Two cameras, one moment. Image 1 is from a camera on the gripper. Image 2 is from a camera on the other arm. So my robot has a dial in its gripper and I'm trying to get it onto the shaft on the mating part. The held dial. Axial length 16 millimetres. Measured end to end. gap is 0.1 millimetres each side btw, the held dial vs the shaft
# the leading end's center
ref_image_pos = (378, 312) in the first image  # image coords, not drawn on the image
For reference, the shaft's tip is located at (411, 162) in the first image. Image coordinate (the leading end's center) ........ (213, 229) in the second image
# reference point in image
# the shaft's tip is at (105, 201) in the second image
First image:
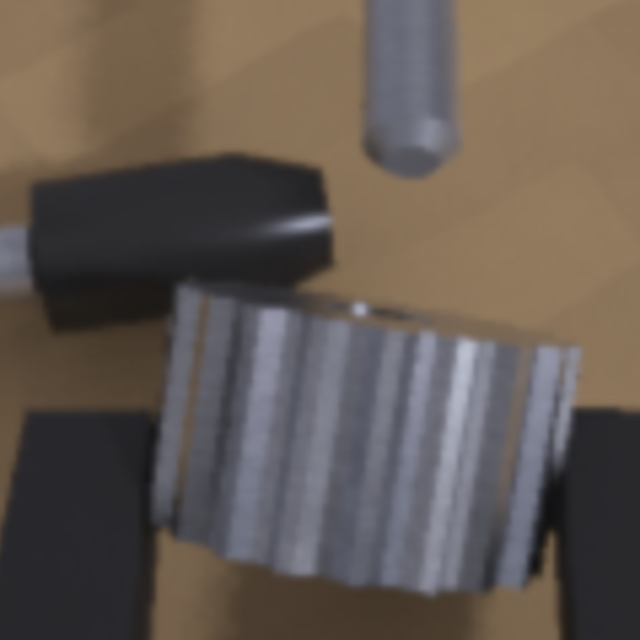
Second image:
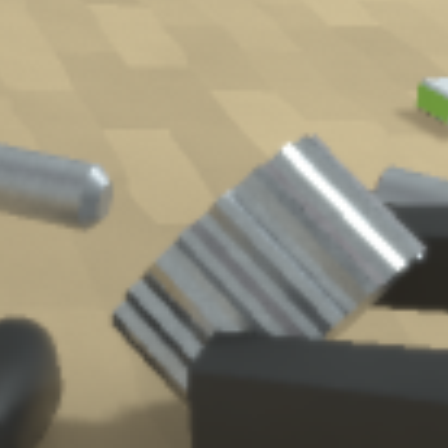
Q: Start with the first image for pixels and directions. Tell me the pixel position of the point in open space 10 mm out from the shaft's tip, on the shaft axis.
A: (412, 279)

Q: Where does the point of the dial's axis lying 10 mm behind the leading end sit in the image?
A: (357, 452)

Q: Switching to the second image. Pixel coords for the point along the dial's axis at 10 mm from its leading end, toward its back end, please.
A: (279, 300)

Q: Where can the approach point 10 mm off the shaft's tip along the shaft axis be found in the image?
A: (193, 220)

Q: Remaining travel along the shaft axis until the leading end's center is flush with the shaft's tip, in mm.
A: 12.9 mm

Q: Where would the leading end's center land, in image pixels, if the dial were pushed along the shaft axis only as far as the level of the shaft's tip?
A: (97, 204)

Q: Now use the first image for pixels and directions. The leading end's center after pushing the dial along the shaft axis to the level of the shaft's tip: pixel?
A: (379, 159)

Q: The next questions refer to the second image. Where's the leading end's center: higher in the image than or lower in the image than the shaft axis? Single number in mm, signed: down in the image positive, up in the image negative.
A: 0.5

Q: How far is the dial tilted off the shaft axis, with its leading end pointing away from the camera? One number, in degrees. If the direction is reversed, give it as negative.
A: -5

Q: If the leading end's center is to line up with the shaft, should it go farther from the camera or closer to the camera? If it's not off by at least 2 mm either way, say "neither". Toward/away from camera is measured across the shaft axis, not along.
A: farther

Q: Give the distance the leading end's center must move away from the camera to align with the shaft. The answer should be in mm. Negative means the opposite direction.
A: 2.4

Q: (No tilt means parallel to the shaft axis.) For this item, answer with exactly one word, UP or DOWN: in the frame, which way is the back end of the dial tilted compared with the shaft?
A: DOWN

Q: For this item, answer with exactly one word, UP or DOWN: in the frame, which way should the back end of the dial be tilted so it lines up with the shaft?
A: UP
